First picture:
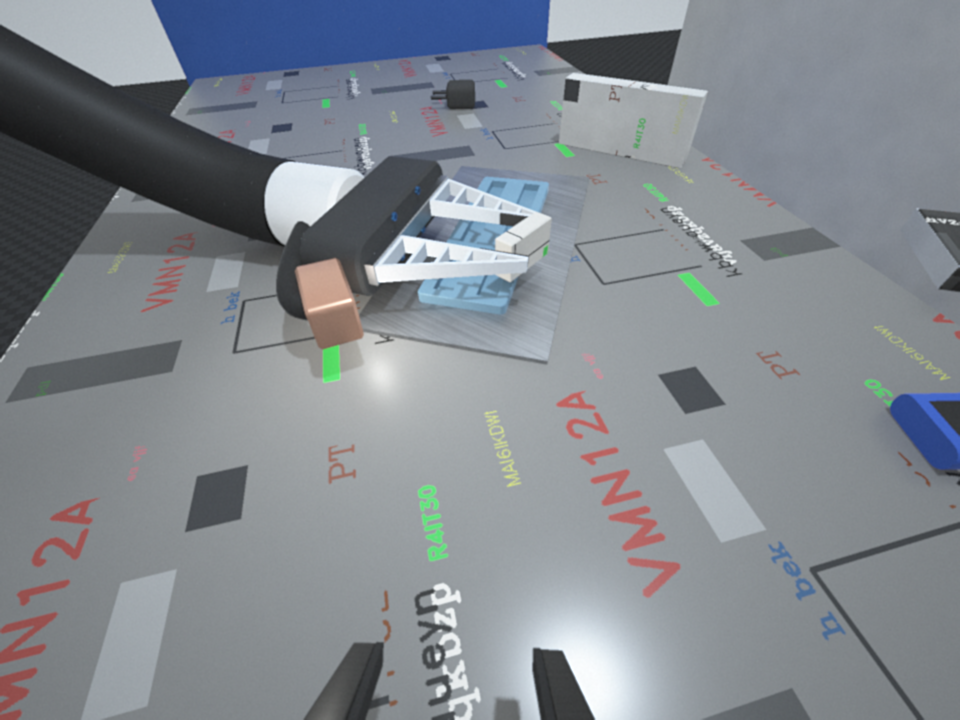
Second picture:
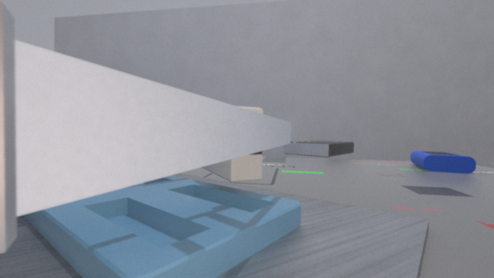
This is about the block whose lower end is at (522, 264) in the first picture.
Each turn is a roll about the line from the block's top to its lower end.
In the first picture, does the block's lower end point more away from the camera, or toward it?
Away
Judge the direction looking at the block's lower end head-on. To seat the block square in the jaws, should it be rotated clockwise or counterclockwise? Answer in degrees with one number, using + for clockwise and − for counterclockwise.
23
